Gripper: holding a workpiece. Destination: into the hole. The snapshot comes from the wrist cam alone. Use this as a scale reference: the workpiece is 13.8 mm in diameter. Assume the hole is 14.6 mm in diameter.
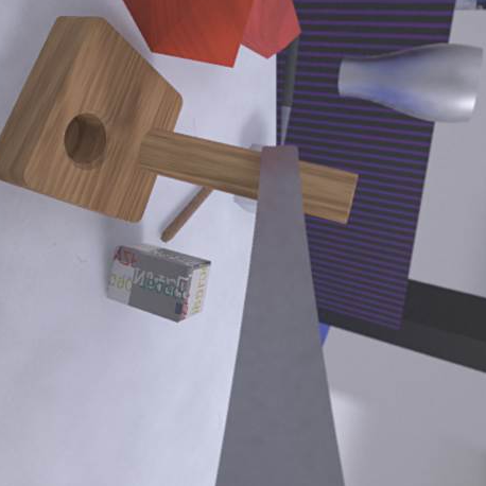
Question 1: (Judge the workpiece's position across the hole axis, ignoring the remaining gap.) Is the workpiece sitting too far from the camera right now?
Yes
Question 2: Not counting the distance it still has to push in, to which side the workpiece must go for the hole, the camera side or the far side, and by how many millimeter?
To the camera side, 13.3 mm.
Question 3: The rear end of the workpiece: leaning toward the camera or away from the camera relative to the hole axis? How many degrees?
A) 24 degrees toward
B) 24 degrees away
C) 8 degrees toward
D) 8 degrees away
D
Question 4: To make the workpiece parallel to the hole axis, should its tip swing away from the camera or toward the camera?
Away
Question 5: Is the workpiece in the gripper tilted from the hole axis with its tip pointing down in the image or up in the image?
Up
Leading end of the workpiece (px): (152, 150)
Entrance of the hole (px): (90, 139)
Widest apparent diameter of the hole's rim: 52 px
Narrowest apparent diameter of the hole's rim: 41 px
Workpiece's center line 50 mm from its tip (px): (311, 188)
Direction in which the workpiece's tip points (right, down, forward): [-0.95, -0.23, 0.22]
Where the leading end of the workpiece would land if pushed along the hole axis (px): (123, 145)
